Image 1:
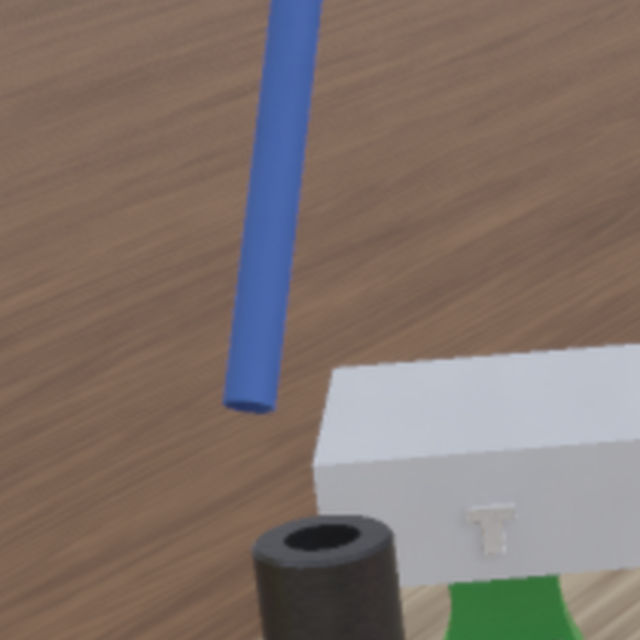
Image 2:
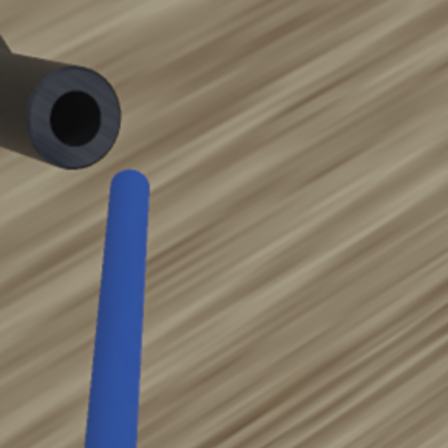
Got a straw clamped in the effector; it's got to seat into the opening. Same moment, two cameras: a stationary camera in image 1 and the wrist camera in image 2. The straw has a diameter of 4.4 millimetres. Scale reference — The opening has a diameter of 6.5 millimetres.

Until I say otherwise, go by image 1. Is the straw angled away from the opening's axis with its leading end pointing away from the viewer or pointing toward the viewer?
Toward

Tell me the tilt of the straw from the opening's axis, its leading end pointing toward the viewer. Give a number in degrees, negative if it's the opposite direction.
31

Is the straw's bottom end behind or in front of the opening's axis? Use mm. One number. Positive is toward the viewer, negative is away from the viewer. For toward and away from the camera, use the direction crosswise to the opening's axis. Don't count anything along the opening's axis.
-5

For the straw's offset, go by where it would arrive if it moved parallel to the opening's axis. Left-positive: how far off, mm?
5 mm

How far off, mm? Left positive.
5 mm

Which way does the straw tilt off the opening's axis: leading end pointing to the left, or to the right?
Left

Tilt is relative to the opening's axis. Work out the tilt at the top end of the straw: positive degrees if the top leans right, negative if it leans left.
+13°
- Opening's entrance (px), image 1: (322, 537)
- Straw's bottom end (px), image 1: (248, 407)
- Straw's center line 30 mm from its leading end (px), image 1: (288, 69)
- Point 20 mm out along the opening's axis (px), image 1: (294, 306)
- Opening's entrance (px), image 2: (75, 118)
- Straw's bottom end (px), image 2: (130, 187)
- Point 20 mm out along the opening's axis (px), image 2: (153, 140)
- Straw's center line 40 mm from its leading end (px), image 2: (113, 407)
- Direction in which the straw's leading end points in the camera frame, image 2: [-0.04, -0.59, 0.81]
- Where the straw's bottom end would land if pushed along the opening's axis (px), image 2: (91, 173)
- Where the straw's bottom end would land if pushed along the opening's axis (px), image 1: (263, 525)

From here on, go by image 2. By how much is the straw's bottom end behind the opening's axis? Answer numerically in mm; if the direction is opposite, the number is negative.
4
